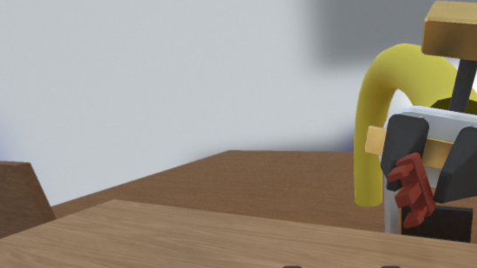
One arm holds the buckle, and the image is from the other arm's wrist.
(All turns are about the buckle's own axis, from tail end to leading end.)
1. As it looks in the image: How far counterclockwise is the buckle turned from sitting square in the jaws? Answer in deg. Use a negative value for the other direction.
+31

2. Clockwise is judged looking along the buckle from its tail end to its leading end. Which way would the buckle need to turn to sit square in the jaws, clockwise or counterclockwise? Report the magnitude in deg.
31° counterclockwise

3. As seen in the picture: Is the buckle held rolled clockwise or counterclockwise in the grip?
counterclockwise

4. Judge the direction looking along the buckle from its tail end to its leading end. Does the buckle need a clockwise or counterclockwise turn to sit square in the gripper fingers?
counterclockwise
